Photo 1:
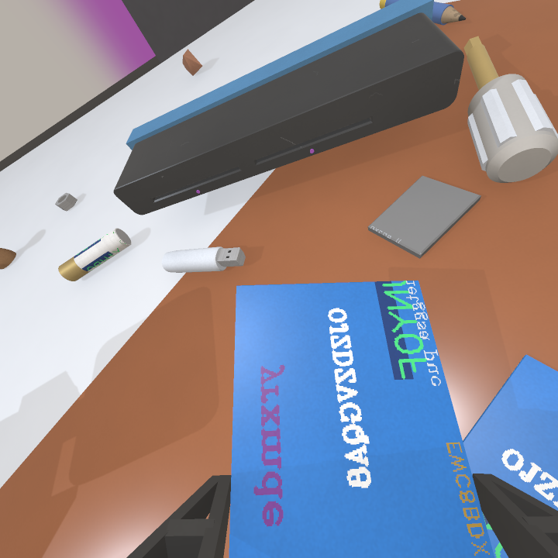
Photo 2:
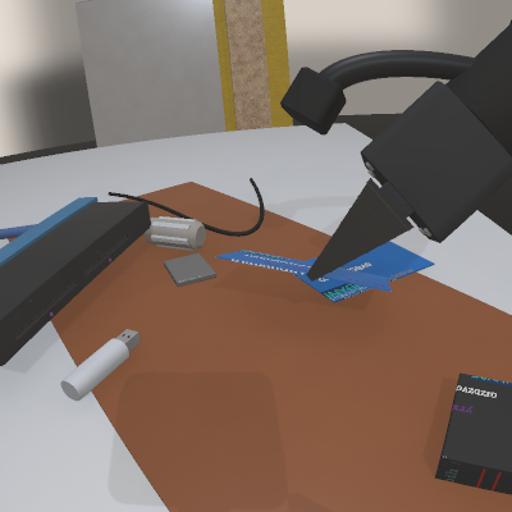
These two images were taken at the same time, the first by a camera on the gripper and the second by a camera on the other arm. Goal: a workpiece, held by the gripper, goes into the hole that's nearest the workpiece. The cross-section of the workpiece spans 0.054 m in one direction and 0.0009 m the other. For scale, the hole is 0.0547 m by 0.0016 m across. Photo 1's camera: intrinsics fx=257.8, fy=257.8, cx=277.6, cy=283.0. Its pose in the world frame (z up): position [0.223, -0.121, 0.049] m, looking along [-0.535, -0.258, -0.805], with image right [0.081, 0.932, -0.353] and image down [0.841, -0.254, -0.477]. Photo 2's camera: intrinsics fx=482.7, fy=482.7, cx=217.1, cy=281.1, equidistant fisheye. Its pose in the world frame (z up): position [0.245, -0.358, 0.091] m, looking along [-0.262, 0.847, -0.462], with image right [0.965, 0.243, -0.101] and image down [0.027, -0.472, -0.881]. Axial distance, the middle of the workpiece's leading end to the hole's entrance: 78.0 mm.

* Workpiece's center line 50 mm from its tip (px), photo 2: [321, 270]
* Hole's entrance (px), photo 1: [309, 142]
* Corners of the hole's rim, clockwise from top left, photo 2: [85, 272], [128, 235], [128, 237], [86, 274]
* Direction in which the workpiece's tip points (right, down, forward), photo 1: [-0.04, -0.92, 0.39]

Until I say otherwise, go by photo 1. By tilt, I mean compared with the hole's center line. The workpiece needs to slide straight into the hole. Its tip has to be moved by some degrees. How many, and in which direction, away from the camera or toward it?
8 degrees, away from the camera.

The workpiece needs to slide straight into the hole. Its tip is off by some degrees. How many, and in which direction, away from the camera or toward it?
8 degrees, toward the camera.

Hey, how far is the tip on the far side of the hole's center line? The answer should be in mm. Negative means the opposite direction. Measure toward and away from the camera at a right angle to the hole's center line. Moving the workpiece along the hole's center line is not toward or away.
-3.3

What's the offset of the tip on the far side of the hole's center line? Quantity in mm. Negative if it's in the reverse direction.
-3.3
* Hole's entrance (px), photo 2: [108, 253]
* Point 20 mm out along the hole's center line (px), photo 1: [313, 169]

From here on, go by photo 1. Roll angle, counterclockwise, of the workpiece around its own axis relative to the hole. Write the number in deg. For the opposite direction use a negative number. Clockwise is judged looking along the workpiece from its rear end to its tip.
-21

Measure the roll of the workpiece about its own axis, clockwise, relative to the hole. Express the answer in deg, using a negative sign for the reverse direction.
21
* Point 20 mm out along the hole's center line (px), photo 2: [137, 254]
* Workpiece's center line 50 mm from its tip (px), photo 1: [353, 491]
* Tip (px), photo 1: [328, 283]
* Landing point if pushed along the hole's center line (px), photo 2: [107, 248]
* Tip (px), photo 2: [230, 253]
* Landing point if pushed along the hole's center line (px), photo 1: [307, 135]

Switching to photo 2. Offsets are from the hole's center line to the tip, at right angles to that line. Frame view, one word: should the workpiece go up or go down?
down

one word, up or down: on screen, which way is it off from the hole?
up
